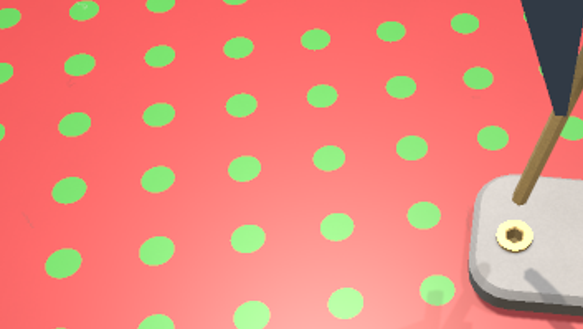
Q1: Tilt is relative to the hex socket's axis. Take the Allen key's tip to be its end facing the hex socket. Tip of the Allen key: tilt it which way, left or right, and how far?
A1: 12° to the right
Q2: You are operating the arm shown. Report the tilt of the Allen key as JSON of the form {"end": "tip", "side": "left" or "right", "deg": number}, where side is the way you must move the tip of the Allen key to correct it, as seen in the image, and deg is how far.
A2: {"end": "tip", "side": "right", "deg": 12}
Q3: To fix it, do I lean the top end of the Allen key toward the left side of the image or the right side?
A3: Left side
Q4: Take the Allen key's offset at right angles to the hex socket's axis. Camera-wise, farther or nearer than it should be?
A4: Nearer
